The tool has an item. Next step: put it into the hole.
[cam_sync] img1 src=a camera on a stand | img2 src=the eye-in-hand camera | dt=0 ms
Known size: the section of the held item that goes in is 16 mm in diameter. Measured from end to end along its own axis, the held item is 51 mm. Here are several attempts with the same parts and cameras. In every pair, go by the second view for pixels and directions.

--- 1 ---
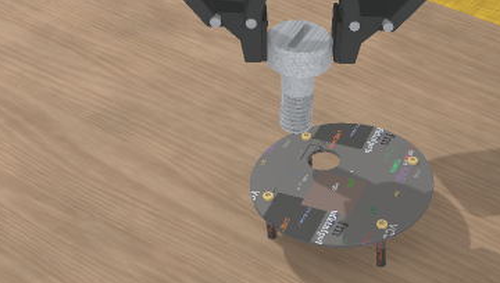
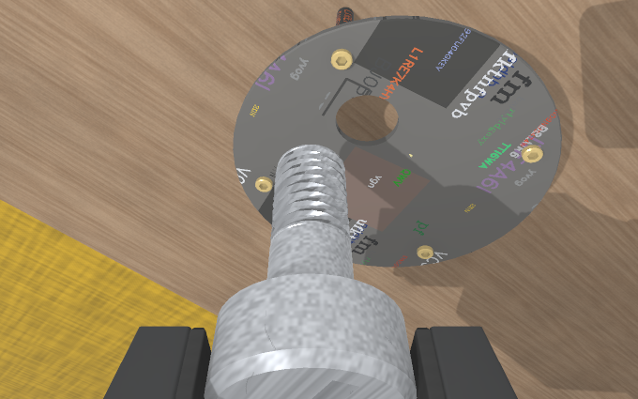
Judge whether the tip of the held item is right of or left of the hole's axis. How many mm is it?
Left, 13.2 mm
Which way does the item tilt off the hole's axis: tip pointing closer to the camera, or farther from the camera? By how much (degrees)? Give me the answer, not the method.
Closer, 1°
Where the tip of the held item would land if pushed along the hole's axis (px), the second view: [318, 113]

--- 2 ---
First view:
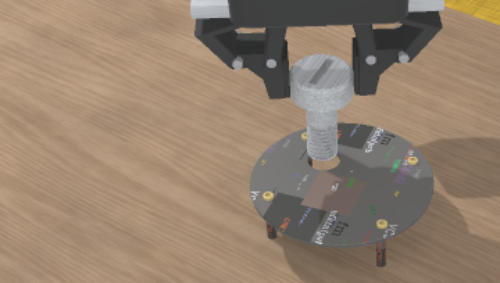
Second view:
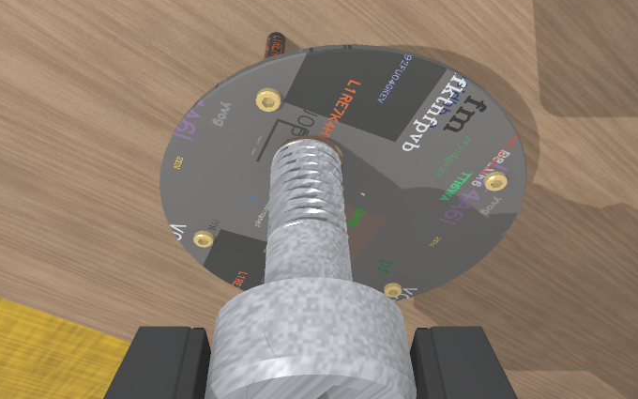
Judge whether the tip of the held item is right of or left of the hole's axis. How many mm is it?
Left, 0.6 mm
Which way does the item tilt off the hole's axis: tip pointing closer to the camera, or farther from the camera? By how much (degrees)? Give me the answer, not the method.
Closer, 3°
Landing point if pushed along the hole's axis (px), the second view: [306, 154]

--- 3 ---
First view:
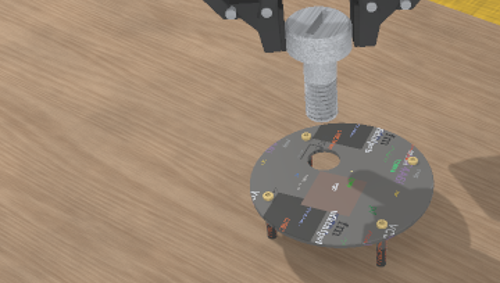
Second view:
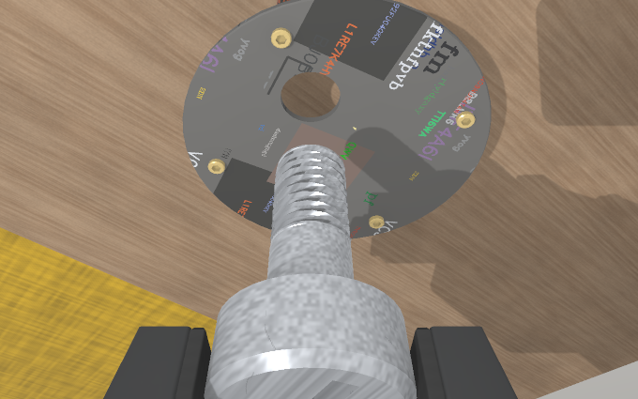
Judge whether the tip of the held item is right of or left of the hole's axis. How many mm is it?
0.0 mm
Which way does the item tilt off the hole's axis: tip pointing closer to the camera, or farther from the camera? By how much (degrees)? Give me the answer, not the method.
0°
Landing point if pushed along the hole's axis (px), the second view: [310, 98]

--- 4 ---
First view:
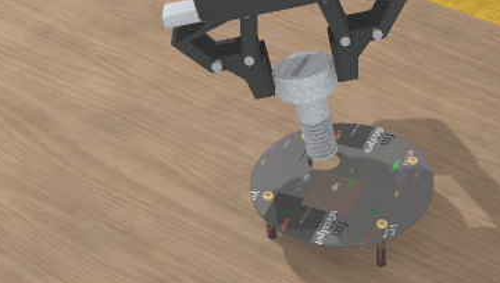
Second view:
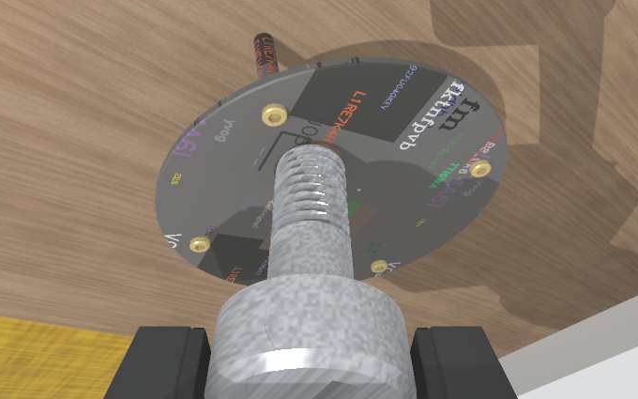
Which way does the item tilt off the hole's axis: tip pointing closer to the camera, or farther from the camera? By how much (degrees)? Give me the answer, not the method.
Farther, 8°
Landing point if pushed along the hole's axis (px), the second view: [308, 160]
